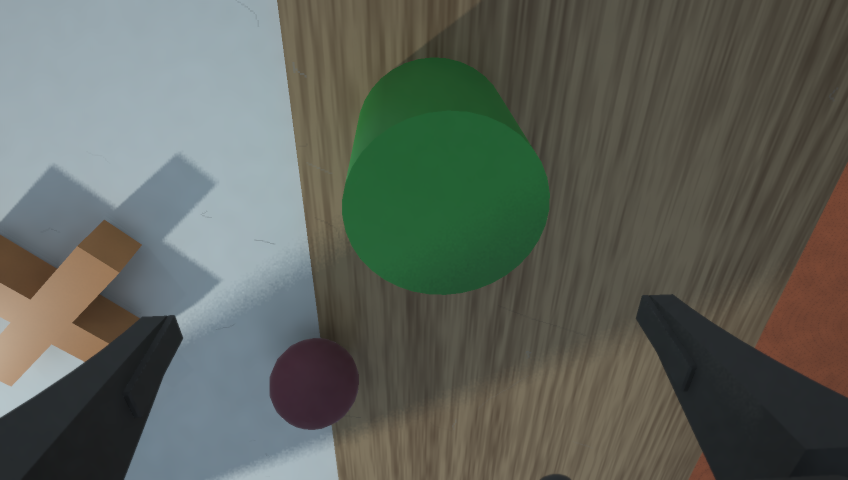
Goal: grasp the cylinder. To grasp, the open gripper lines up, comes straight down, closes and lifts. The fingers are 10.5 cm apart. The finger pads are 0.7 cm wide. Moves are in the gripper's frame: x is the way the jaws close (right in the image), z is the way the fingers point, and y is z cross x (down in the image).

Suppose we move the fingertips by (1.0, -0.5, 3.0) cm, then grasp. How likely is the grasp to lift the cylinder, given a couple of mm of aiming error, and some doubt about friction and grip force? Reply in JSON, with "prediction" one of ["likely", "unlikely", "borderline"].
{"prediction": "unlikely"}

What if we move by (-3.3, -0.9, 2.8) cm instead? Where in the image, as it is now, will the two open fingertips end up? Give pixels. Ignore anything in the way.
(80, 235) and (479, 220)
